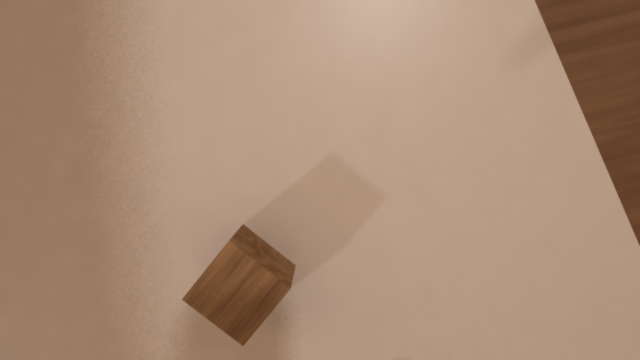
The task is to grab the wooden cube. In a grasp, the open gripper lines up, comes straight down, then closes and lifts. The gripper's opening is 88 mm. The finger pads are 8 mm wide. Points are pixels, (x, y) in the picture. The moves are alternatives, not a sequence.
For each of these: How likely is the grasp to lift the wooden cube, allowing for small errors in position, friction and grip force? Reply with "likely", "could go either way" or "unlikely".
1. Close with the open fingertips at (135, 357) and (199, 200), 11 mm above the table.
unlikely
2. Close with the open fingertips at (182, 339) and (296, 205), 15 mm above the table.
likely
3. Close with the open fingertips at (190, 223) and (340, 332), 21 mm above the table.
likely
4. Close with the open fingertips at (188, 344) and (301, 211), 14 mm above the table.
likely
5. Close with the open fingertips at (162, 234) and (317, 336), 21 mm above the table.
likely
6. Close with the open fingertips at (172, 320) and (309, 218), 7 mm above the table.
likely
